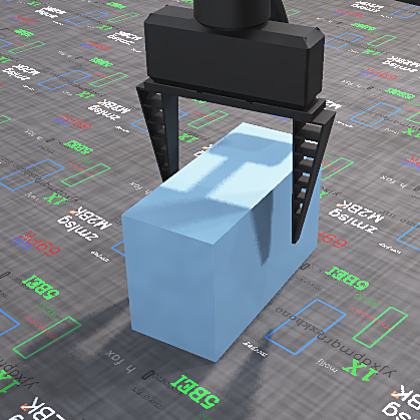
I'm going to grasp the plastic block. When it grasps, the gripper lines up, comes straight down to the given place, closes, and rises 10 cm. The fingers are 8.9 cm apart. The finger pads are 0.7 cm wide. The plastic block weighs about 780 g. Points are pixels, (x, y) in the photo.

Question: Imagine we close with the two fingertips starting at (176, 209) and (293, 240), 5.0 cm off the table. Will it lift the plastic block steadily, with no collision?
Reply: Yes.
